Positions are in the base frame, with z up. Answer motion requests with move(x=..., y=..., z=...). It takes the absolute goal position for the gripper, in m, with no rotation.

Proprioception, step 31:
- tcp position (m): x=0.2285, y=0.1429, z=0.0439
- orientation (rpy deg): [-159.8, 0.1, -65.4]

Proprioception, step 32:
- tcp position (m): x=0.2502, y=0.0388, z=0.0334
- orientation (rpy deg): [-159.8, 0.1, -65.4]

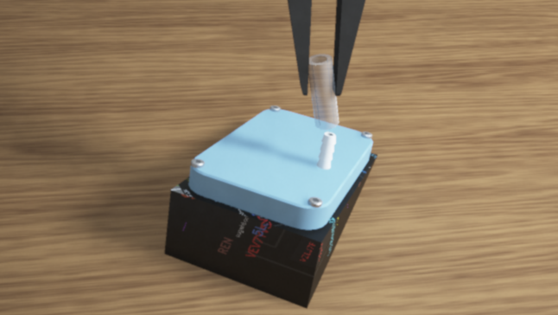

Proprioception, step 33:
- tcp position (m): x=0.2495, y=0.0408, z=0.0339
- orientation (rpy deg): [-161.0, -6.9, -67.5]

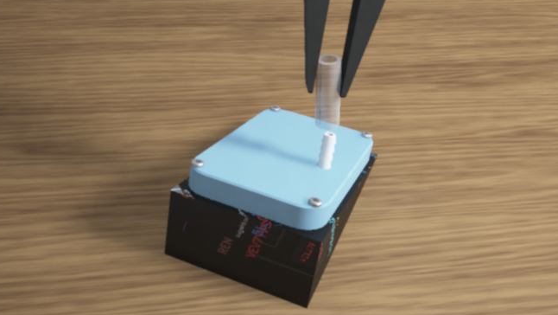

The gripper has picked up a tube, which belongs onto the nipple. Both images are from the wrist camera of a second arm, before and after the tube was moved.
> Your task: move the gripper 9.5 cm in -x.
move(x=0.1545, y=0.0408, z=0.0339)
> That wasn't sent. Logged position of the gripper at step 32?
x=0.2502, y=0.0388, z=0.0334
